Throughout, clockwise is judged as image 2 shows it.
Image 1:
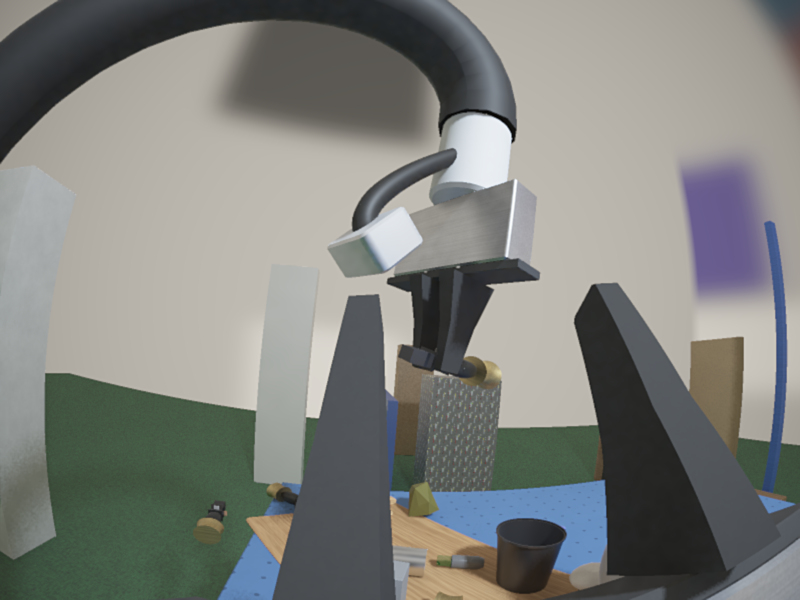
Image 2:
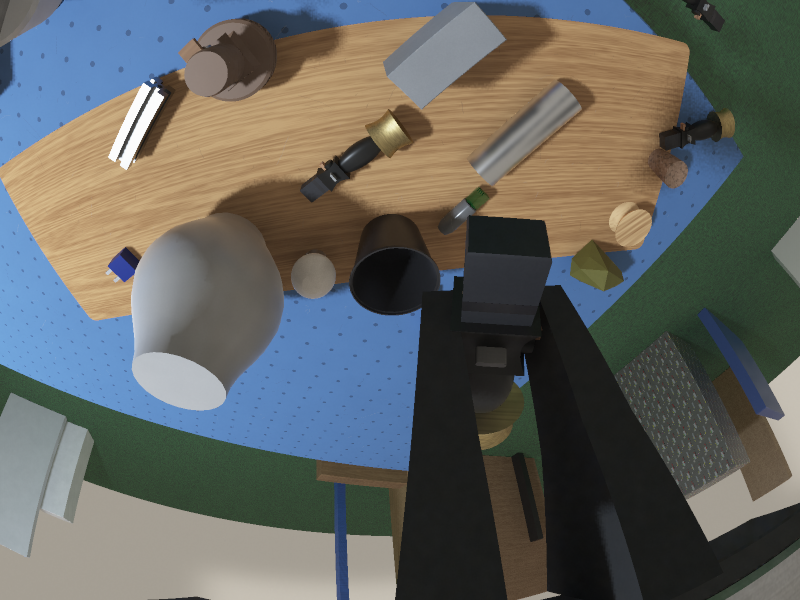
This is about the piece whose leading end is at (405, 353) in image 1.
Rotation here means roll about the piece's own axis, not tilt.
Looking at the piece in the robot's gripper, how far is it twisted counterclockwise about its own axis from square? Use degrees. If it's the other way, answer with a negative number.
-11
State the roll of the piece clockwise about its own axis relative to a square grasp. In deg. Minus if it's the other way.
11
